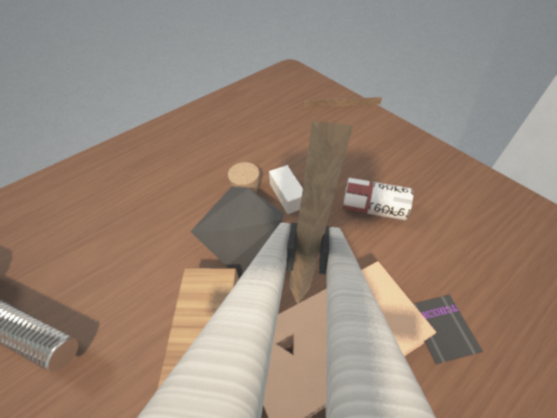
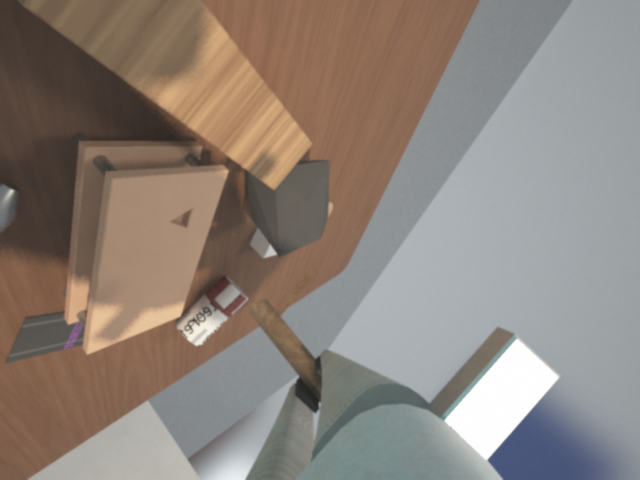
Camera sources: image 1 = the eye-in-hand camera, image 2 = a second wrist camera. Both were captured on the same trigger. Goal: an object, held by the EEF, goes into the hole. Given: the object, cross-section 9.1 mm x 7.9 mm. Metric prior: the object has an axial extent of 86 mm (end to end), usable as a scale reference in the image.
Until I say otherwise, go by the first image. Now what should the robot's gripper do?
Swing the object's rear end 4° left, pivoting on its tip. Twist it 35° counterclockwise, as seen from its rear end. Move the object 5 mm left and 8 mm closer to the camera. Then guide it straight in.

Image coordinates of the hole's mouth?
(287, 344)

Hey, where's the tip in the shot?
(298, 292)

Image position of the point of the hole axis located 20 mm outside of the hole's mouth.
(287, 332)

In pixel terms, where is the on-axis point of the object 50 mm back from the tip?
(312, 226)

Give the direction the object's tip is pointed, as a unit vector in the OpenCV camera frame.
[-0.03, 0.61, 0.79]

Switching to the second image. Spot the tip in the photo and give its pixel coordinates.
(255, 305)

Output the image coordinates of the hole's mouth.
(183, 220)

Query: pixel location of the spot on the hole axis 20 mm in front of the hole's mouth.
(210, 249)

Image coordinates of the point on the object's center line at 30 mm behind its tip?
(302, 363)

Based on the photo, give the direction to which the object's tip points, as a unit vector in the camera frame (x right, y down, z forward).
[-0.65, -0.67, 0.36]

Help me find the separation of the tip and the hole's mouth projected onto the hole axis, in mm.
48 mm

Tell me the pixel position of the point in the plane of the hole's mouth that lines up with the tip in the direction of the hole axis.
(188, 232)

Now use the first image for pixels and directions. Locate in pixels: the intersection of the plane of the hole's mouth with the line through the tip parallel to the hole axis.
(296, 328)
